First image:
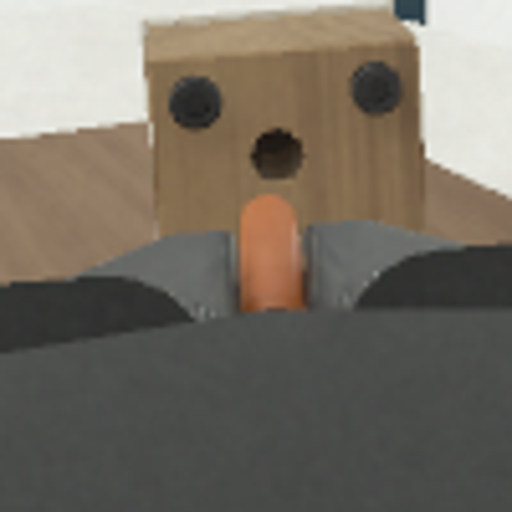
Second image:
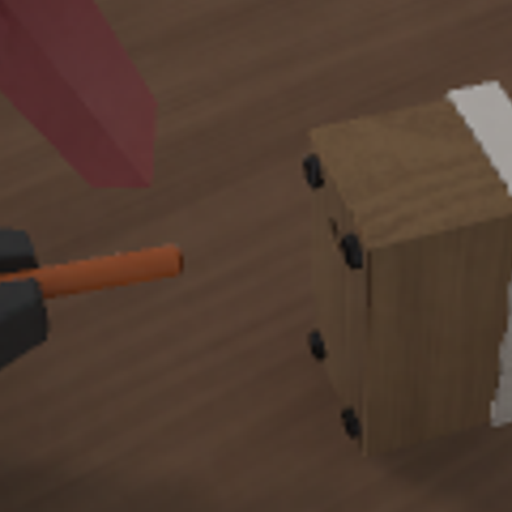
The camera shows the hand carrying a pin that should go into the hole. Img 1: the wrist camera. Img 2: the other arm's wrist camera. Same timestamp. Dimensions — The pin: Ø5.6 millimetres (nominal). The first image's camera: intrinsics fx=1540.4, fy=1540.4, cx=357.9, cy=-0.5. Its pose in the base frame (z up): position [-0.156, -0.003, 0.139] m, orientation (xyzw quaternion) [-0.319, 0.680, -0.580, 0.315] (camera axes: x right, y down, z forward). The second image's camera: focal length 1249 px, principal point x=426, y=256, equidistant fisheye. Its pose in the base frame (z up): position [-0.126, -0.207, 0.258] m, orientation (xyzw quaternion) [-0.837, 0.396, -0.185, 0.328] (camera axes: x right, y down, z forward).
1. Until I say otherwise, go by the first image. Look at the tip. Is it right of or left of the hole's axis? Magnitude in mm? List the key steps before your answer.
Tip at x=267, y=220, hole at x=277, y=156
Gap along the axis ≈ 27.8 mm
Pushed straight in, it lands at x=253, y=159
Its miss has a component of 24.5 px left
Scale that way ≈ 8.45 px/mm
Offset = 24.5 / 8.45 = 2.9 mm
Answer: 2.9 mm left
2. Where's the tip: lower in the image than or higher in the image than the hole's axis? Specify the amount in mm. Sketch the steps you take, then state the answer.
Tip at x=267, y=220, hole at x=277, y=156
Gap along the axis ≈ 27.8 mm
Pushed straight in, it lands at x=253, y=159
Its miss has a component of 2.0 px down in the image
Scale that way ≈ 8.28 px/mm
Offset = 2.0 / 8.28 = 0.2 mm
Answer: 0.2 mm lower
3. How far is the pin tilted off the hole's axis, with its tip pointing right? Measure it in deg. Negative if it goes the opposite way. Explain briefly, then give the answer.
Tip at x=267, y=220
30 mm back along its center line: x=273, y=300
If it were straight, that would be at x=290, y=317
The difference has a component of 17.2 px left
At about 12.31 px/mm, that's 17.2 / 12.31 = 1.4 mm
Its back end leans asin(1.4 / 30) = 3° that way, so its tip points right
Answer: +3
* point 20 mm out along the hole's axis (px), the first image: x=290, y=198
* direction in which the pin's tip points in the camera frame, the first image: [-0.07, -0.07, 0.99]
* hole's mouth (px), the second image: x=334, y=233
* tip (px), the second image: x=181, y=259
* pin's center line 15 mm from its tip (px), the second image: x=99, y=273
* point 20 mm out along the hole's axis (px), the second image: x=228, y=259
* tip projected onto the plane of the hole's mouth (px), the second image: x=329, y=223
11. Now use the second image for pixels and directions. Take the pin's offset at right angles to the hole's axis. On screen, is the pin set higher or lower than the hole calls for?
higher
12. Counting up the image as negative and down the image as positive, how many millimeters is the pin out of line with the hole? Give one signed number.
-2.0 mm
